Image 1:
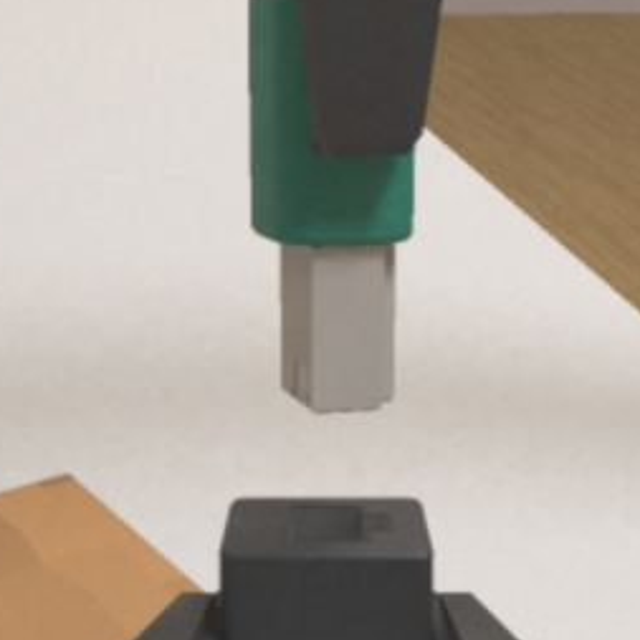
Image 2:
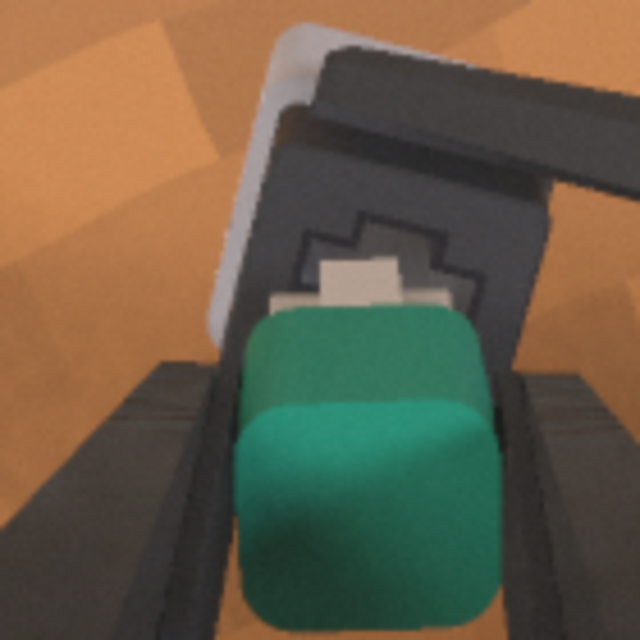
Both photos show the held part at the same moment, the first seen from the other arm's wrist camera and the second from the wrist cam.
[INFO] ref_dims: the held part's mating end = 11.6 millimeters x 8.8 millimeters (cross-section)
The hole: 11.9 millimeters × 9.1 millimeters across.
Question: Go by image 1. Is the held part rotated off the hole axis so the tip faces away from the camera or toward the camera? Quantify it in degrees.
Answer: 1° away

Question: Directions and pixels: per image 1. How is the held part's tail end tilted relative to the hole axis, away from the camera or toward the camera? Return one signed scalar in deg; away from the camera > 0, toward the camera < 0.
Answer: -1

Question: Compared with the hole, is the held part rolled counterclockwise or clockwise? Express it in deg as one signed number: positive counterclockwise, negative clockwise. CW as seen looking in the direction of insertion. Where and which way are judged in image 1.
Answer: +16

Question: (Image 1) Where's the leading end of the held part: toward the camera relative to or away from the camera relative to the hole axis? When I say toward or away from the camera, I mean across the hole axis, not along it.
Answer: Away

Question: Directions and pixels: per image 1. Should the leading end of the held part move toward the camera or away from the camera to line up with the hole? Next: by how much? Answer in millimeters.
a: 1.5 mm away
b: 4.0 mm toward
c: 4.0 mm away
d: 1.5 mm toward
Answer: d
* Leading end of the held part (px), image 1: (330, 400)
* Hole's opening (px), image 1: (326, 523)
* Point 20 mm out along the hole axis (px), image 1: (326, 312)
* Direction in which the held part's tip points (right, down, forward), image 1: [0.00, 0.95, 0.32]
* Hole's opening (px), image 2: (381, 306)
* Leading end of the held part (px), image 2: (361, 340)
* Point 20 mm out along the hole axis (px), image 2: (383, 386)
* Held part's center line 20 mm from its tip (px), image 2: (364, 431)
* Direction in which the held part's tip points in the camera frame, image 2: [0.00, -0.24, 0.97]
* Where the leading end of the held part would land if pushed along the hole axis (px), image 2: (361, 296)
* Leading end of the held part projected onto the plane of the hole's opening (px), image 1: (329, 518)
